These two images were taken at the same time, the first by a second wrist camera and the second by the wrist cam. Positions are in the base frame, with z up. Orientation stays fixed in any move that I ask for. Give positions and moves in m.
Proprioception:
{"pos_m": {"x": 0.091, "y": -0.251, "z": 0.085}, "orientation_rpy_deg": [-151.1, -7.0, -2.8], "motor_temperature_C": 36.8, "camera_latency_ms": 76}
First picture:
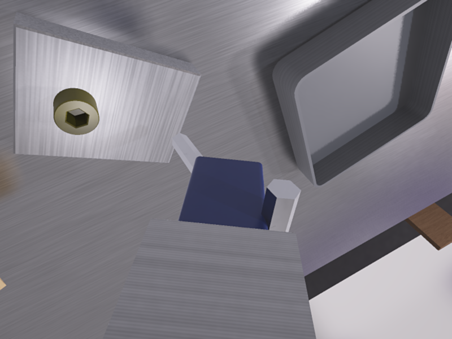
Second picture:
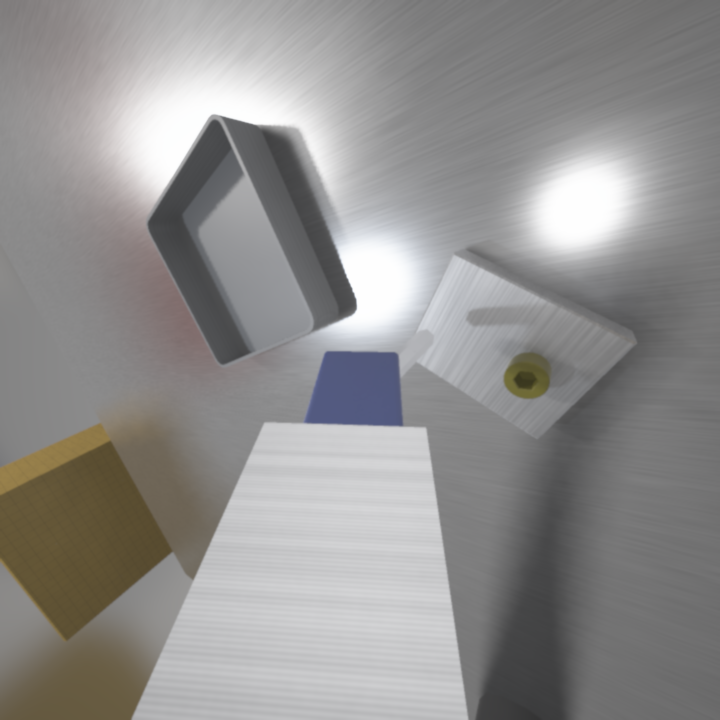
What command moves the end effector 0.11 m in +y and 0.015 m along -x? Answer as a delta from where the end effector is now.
{"x": -0.015, "y": 0.110, "z": 0.000}

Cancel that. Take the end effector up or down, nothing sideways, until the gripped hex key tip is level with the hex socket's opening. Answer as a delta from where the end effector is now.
{"x": 0.000, "y": 0.000, "z": -0.010}
